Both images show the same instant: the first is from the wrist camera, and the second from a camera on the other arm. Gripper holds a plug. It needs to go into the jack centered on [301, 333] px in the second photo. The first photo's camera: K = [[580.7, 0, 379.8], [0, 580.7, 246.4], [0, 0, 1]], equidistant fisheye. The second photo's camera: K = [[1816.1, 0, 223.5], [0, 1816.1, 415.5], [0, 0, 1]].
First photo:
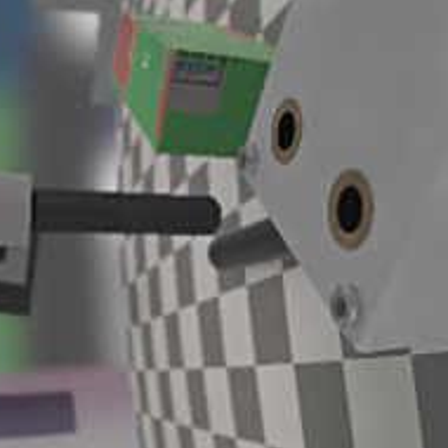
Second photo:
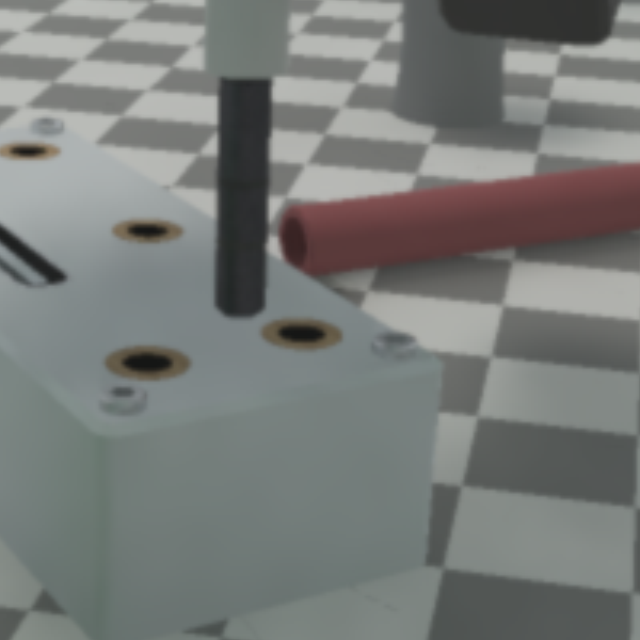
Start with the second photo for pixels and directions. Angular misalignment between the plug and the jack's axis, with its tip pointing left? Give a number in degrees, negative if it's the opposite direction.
-1
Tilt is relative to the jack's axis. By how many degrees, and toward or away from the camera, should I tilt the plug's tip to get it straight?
2 degrees, away from the camera.
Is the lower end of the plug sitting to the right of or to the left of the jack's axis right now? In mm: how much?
Left, 8.1 mm
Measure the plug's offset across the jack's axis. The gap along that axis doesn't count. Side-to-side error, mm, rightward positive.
-8.1 mm
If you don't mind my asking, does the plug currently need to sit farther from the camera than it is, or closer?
farther
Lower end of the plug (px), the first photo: [216, 216]
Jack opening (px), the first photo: [349, 209]
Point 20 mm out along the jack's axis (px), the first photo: [211, 206]
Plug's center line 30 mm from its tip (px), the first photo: [28, 210]
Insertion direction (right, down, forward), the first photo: [0.80, -0.01, 0.60]
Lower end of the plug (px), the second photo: [239, 313]
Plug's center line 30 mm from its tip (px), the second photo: [246, 69]
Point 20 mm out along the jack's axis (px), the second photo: [308, 192]
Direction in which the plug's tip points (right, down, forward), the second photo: [-0.02, 0.92, 0.39]
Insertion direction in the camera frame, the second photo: [-0.03, 0.91, 0.42]
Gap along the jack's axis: 10.8 mm
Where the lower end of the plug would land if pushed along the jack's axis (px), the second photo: [236, 393]
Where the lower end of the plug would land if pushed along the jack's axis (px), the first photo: [276, 217]
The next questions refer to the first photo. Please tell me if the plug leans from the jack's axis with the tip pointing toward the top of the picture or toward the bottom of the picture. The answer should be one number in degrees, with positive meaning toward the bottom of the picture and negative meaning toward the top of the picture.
1
